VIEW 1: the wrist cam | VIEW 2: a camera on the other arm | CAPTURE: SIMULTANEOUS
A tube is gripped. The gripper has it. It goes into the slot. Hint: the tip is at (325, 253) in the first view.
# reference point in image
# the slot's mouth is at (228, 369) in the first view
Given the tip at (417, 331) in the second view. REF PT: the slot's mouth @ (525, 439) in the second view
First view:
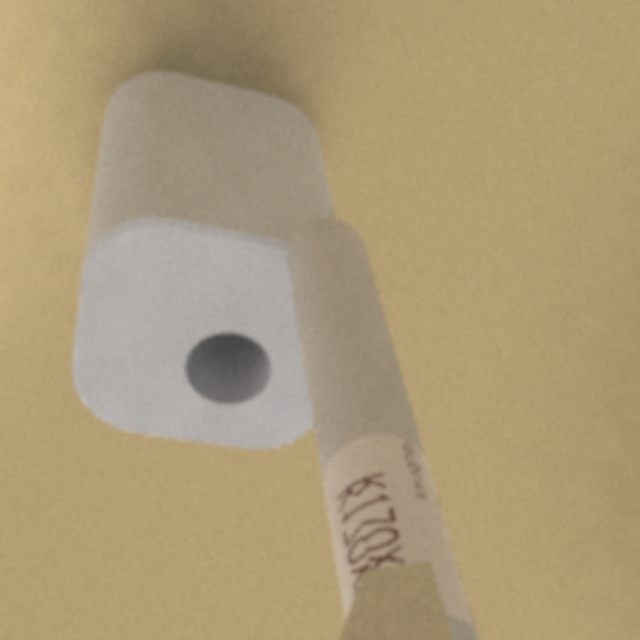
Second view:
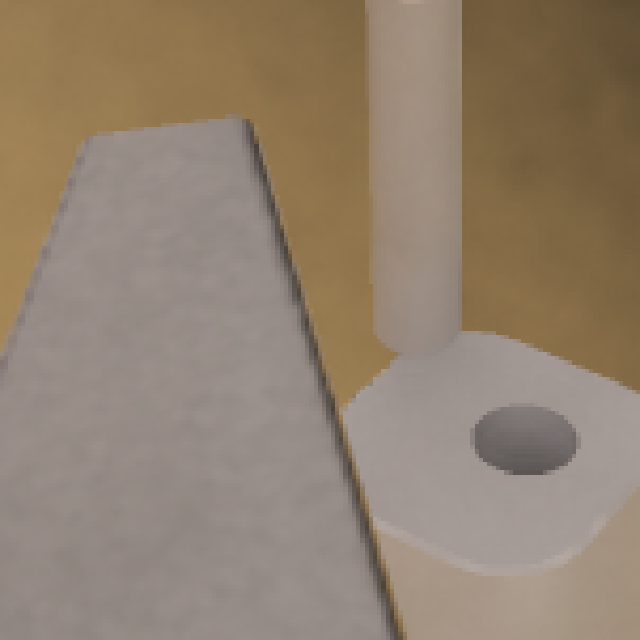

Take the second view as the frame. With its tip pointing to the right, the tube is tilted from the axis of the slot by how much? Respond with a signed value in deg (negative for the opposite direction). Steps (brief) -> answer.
Tip at (417, 331)
30 mm back along its center line: (415, 138)
If it were straight, that would be at (419, 141)
The difference has a component of 4.9 px to the left
At about 8.12 px/mm, that's 4.9 / 8.12 = 0.6 mm
Its tail end leans asin(0.6 / 30) = 1° that way, so its tip points to the right
Final answer: 1
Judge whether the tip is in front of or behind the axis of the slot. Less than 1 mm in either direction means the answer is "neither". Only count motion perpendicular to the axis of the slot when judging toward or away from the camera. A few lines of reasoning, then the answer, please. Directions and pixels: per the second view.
The second view: tip at (417, 331), slot at (525, 439)
The first view: tip at (325, 253), slot at (228, 369)
Let g be the gap along the axis, d the offset away from the second view's camera, and s the offset to the right in the second view
s ≈ -14.0 mm
In the second view it looks 13.2 mm out along the axis: 0.75 g + 0.66 d + 0.02 s = 13.2
In the first view it looks 14.5 mm across the axis (right is positive): 0.95 d + 0.33 s = 14.5
Solving: g = 0.3 mm, d = 20.1 mm
Final answer: behind
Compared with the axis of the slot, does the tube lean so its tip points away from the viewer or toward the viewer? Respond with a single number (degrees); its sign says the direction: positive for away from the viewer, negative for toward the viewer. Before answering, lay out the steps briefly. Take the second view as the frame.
If it were straight, the tube would be seen about 51° from end-on
It's seen about 52° from end-on
Its tail end leans 52 - 51 = 1° away from the viewer, so its tip points toward the viewer
Final answer: -1
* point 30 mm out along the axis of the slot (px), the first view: (234, 494)
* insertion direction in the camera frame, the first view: [-0.15, -0.68, 0.72]
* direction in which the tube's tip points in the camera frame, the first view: [-0.17, -0.66, 0.73]
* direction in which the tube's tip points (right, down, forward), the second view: [0.04, 0.82, 0.57]
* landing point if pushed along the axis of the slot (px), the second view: (417, 332)
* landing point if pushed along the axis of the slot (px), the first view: (325, 252)
